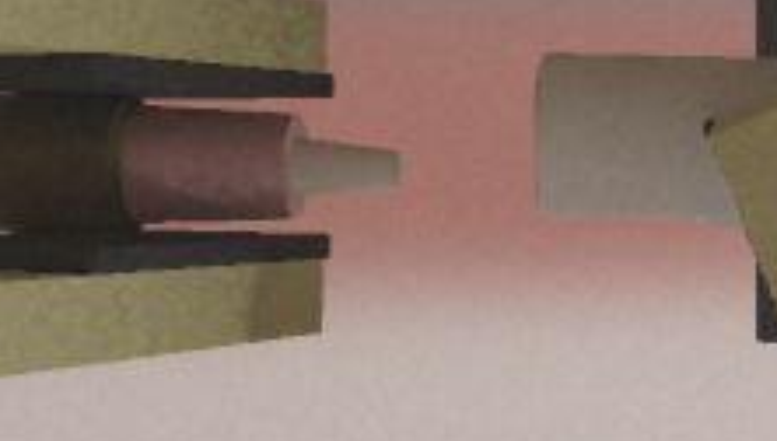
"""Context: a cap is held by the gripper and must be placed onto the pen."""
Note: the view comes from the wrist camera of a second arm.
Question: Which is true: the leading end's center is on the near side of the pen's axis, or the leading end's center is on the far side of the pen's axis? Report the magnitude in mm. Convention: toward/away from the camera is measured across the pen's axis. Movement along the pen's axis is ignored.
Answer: 0 mm
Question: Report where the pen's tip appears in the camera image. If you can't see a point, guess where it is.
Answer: (397, 168)
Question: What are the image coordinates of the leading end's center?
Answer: (541, 133)
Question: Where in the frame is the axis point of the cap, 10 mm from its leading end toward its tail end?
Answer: (694, 136)
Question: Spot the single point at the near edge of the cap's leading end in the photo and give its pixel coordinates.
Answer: (532, 132)
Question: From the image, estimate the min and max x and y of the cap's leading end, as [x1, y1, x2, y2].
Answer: [532, 52, 549, 214]
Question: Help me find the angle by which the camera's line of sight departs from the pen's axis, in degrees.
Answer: 79.4
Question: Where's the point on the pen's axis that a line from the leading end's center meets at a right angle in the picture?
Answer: (541, 170)
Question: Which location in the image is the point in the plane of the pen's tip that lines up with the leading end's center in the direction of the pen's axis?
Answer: (398, 131)
